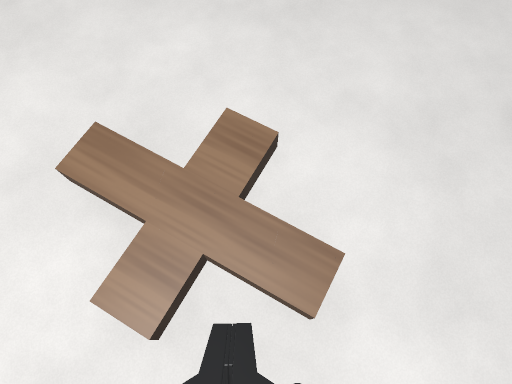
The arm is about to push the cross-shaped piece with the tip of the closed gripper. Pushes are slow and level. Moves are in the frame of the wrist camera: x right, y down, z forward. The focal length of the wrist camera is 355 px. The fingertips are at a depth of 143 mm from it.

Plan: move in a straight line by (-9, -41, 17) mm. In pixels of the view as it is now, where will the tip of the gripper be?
(215, 237)

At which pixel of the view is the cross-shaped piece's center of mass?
(195, 214)

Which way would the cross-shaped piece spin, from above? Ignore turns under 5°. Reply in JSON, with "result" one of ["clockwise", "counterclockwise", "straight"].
{"result": "counterclockwise"}

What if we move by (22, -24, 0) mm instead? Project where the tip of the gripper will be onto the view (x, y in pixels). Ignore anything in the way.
(287, 284)

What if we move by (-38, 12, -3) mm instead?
(136, 378)
